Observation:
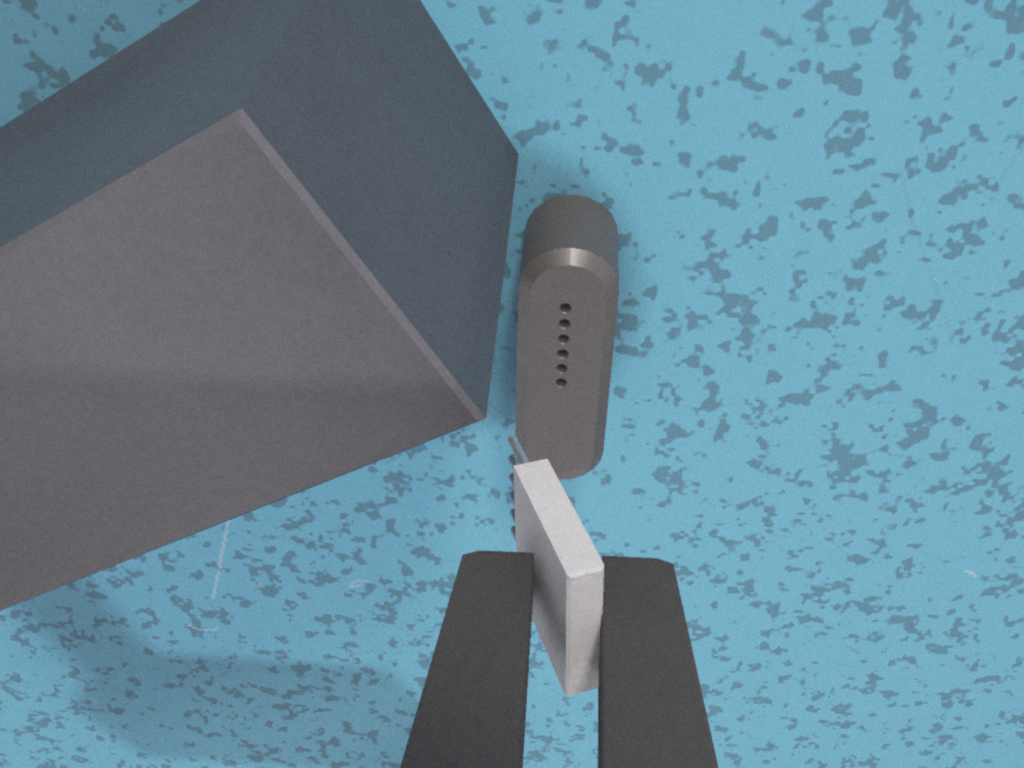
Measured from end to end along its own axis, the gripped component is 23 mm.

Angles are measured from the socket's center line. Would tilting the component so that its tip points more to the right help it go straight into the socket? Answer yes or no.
yes

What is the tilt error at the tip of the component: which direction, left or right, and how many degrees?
Left, 20.3°

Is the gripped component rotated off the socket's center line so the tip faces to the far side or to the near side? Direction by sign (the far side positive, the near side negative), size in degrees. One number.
7.4

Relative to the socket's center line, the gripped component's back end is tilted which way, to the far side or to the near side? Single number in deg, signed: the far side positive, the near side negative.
-7.4

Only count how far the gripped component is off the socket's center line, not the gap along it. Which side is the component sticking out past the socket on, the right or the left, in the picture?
left

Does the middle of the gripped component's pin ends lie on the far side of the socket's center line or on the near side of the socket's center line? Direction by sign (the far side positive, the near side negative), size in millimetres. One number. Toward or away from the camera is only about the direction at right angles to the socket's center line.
-4.8

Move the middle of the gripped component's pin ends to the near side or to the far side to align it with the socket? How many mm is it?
Far side, 4.8 mm

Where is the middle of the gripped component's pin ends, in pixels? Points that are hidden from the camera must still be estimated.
(513, 485)

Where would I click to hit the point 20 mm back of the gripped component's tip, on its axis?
(574, 614)

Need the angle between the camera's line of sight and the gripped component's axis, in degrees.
42.2 deg

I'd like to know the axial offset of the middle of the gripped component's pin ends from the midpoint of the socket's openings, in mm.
30.7 mm

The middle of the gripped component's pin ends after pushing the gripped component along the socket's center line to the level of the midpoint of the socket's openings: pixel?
(528, 315)

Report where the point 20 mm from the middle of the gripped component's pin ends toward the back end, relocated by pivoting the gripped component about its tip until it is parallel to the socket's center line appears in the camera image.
(499, 636)
